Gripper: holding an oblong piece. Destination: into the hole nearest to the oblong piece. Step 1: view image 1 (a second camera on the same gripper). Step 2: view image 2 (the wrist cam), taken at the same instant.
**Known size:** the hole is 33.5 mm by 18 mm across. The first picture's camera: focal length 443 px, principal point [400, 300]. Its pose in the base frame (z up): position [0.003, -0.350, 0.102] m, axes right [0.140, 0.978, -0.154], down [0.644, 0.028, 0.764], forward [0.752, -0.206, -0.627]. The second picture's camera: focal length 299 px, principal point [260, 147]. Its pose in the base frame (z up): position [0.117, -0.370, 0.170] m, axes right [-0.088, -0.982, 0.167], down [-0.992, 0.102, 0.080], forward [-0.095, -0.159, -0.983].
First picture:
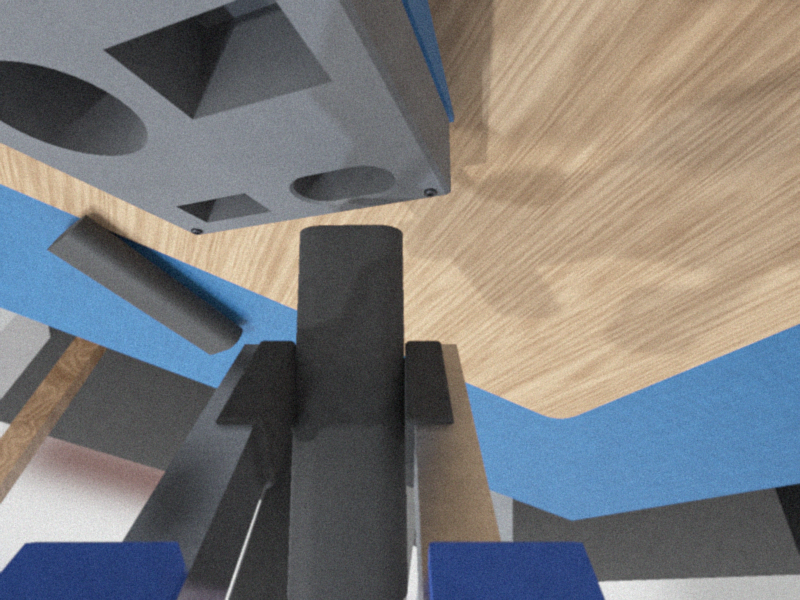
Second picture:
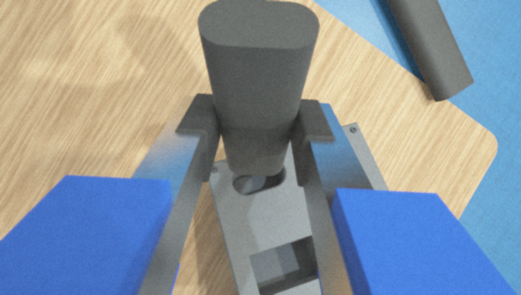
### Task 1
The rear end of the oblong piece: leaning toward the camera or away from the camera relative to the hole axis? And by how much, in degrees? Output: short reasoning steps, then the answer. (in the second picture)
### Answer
If it were straight, the oblong piece would be seen about 19° from end-on
It's seen about 21° from end-on
Its rear end leans 21 - 19 = 2° away from the camera, so its tip points toward the camera
Final answer: 2° away
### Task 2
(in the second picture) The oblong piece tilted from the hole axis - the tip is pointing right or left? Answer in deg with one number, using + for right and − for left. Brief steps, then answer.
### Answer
Tip at [255, 161]
50 mm back along its center line: [256, 118]
If it were straight, that would be at [257, 123]
The difference has a component of 1.7 px left
At about 2.38 px/mm, that's 1.7 / 2.38 = 0.7 mm
Its rear end leans asin(0.7 / 50) = 1° that way, so its tip points right
Final answer: 1
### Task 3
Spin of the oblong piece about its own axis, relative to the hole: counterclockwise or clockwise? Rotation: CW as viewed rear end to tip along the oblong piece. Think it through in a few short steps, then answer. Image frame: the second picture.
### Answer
Across its tip, its midline runs from [227, 160] to [283, 162]
Matched to the hole, that would run from [228, 169] to [281, 154]
So it's rolled about 20° clockwise
Final answer: Clockwise
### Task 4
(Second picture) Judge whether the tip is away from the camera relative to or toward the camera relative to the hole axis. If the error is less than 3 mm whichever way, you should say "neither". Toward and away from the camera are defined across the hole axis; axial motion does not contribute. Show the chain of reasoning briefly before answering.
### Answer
The second picture: tip at [255, 161], hole at [258, 176]
The first picture: tip at [351, 234], hole at [343, 187]
Let g be the gap along the axis, d the offset away from the second picture's camera, and s the offset to the right in the second picture
s ≈ -2.5 mm
In the second picture it looks 8.1 mm out along the axis: 0.28 g + 0.96 d + 0.02 s = 8.1
In the first picture it looks 14.2 mm out along the axis: 0.88 g + 0.46 d + 0.05 s = 14.2
Solving: g = 14.0 mm, d = 4.4 mm
Final answer: Away
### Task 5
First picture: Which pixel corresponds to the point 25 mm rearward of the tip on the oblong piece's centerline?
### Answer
[350, 312]
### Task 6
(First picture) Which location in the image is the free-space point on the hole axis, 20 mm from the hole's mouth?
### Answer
[341, 247]
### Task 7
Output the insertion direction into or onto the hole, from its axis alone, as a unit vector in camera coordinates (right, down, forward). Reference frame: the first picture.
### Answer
[0.00, -0.97, 0.24]
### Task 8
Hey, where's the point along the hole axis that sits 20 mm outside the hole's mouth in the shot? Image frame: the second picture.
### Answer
[259, 166]
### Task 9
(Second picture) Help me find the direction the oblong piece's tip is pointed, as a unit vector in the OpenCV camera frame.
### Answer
[-0.02, 0.40, 0.91]
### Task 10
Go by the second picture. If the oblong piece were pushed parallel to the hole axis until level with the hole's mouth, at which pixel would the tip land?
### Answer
[254, 168]
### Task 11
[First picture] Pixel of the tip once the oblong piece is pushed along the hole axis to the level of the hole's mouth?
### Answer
[352, 194]
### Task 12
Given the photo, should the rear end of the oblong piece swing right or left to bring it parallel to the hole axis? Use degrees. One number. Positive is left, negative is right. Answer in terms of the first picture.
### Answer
1
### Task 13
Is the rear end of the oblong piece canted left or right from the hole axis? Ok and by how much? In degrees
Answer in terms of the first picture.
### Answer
1° right
